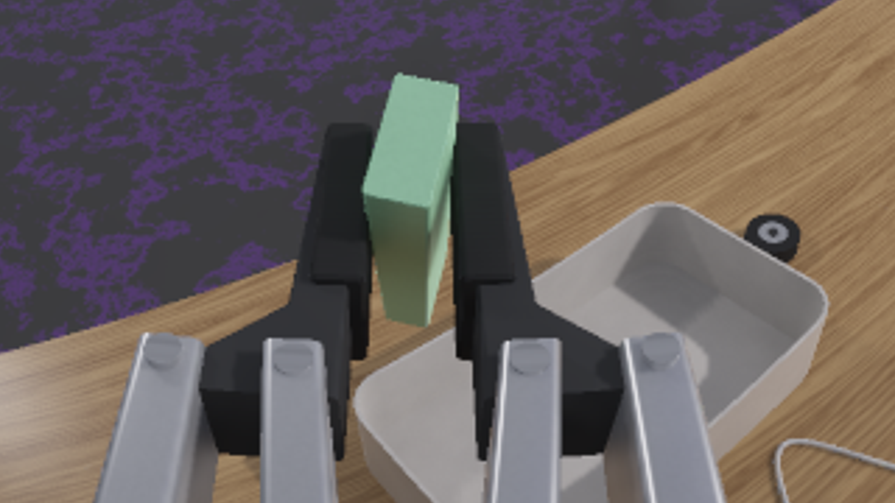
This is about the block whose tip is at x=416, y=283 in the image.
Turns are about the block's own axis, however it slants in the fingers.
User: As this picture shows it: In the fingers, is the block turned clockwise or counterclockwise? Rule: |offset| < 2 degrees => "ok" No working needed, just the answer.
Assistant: clockwise
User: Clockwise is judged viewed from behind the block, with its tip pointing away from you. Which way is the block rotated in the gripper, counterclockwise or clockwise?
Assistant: clockwise
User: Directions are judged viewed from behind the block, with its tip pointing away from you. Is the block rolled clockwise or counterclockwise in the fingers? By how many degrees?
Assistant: clockwise, 13 degrees
